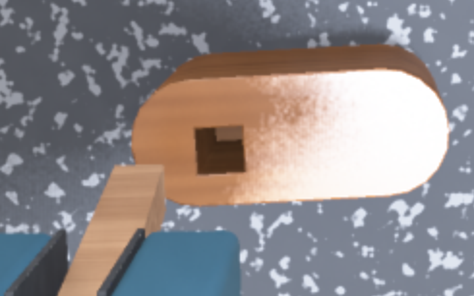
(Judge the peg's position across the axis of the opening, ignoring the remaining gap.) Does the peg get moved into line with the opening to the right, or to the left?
right
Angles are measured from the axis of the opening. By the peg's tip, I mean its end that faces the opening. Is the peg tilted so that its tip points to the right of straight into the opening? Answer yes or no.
no
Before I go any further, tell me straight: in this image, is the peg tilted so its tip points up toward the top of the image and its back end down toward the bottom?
Yes
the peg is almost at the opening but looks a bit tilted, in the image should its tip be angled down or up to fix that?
its tip should be angled down.
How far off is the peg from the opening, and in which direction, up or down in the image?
3 mm down
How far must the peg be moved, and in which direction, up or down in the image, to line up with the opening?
3 mm up
